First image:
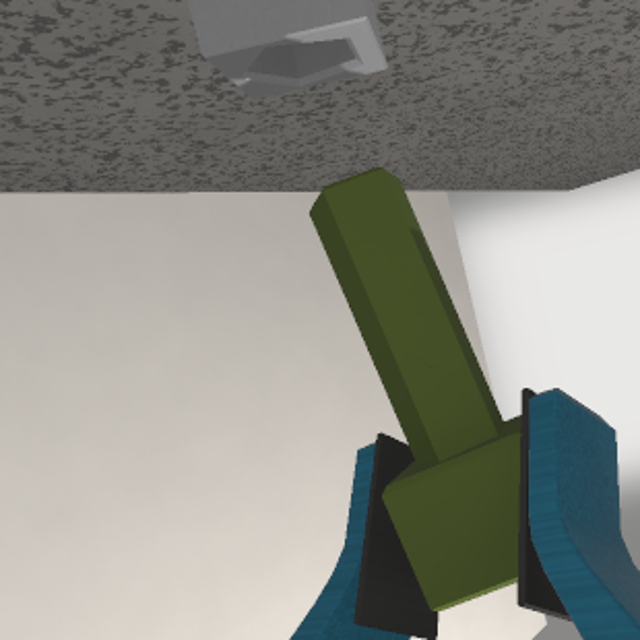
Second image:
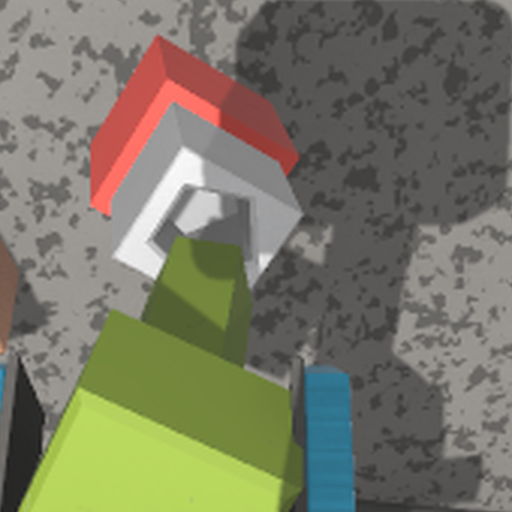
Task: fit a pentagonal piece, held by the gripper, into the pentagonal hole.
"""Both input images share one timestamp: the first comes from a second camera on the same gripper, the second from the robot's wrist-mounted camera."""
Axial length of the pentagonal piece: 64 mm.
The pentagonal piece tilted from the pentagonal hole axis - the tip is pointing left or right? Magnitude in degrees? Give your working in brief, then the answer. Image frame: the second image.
Tip at [203, 279]
50 mm back along its center line: [159, 456]
If it were straight, that would be at [244, 474]
The difference has a component of 78.3 px left
At about 9.23 px/mm, that's 78.3 / 9.23 = 8.5 mm
Its tail end leans asin(8.5 / 50) = 10° that way, so its tip points right
Final answer: 10° right
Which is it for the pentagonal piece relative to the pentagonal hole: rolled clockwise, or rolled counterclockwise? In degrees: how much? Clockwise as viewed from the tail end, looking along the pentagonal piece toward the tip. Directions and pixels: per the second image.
7° counterclockwise
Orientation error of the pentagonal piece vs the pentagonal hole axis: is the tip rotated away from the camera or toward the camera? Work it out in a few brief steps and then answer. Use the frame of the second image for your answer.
Tip at [203, 279]
50 mm back along its center line: [159, 456]
If it were straight, that would be at [244, 474]
The difference has a component of 30.6 px toward the camera
At about 7.69 px/mm, that's 30.6 / 7.69 = 4.0 mm
Its tail end leans asin(4.0 / 50) = 5° that way, so its tip points away from the camera
Final answer: Away
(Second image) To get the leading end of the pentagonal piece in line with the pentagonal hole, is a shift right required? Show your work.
Tip at [203, 279], pentagonal hole at [207, 236]
Gap along the axis ≈ 20.0 mm
Pushed straight in, it lands at [193, 229]
Its miss has a component of 12.3 px left
Scale that way ≈ 5.97 px/mm
Offset = 12.3 / 5.97 = 2.1 mm
Final answer: Yes
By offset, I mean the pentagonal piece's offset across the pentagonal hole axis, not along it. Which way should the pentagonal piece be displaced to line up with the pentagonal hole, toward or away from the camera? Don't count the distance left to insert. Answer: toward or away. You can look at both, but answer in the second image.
away
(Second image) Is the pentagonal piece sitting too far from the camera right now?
No
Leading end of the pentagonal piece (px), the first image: [352, 187]
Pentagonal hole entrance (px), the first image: [304, 64]
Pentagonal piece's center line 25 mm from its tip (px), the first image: [415, 333]
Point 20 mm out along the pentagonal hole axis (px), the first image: [335, 190]
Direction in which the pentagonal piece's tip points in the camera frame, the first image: [-0.39, -0.92, -0.01]
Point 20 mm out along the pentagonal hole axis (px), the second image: [219, 287]
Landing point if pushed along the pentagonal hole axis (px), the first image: [321, 59]
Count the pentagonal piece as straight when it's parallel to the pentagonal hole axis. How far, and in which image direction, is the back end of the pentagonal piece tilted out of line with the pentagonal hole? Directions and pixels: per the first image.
10° to the right
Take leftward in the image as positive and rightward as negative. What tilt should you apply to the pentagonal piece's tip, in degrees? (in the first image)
-10°
